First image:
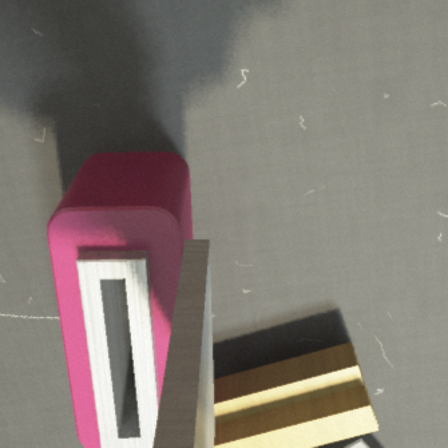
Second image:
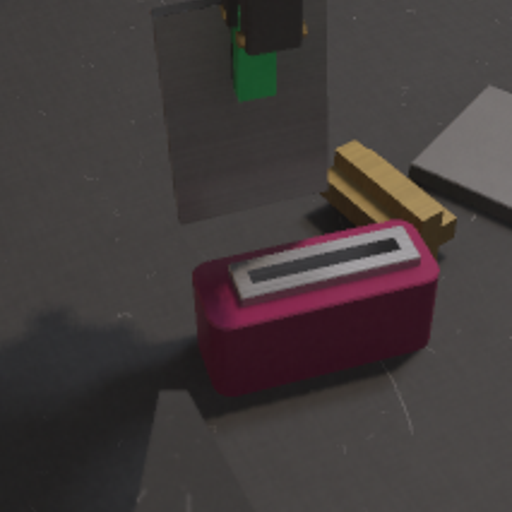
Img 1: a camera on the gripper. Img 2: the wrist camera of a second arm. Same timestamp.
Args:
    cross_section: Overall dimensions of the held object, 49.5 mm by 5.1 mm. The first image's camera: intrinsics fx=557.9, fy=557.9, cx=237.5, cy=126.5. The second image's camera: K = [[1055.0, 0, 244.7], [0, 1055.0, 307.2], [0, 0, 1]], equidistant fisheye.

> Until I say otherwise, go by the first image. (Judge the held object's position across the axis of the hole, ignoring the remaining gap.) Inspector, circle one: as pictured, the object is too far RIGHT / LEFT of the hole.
Right

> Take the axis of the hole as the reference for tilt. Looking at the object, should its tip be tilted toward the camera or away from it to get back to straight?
toward

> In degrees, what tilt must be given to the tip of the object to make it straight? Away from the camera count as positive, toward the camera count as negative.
-2°

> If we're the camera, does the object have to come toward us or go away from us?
away from us
